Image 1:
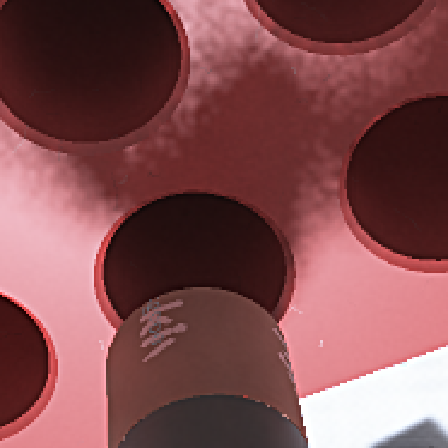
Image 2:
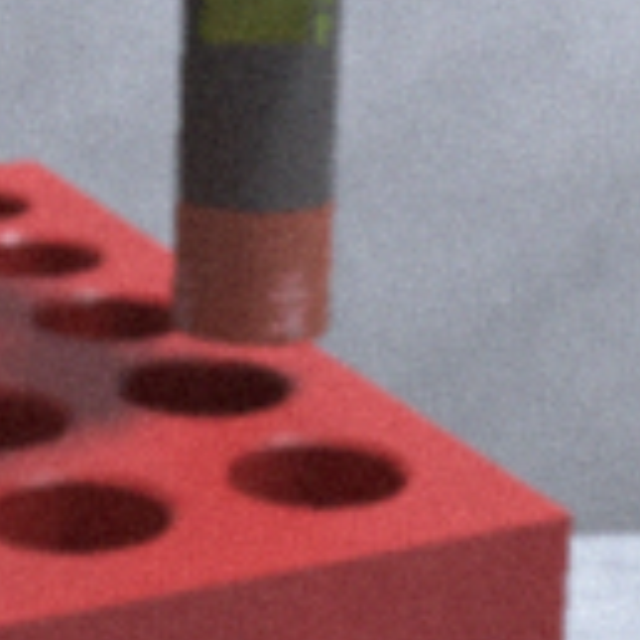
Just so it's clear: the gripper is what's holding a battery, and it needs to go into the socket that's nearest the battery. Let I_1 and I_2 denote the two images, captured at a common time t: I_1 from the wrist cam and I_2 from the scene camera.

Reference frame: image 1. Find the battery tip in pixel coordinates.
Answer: [197, 363]
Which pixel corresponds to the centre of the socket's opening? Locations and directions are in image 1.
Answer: [194, 277]
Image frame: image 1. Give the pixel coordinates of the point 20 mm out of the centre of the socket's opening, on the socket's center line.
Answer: [199, 392]
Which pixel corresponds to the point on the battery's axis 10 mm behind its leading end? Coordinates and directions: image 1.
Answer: [204, 424]
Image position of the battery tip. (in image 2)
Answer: [249, 327]
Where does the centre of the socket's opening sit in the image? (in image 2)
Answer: [204, 385]
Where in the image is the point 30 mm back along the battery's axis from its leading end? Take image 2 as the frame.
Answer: [258, 104]
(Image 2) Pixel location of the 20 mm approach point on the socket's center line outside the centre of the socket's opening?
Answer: [209, 240]
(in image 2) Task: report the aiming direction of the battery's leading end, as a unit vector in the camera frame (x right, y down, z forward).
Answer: [-0.04, 0.99, 0.11]
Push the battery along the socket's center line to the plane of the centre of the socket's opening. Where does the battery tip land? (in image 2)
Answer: [247, 385]
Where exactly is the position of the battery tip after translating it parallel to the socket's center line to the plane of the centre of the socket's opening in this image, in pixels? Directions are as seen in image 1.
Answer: [195, 318]
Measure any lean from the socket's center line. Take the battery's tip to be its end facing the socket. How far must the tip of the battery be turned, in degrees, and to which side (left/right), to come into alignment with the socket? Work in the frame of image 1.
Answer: 3 degrees, right
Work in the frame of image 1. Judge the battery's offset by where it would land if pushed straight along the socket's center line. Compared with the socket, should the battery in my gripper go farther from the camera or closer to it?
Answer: It should go closer to the camera.
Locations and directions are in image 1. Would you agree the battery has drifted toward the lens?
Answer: No
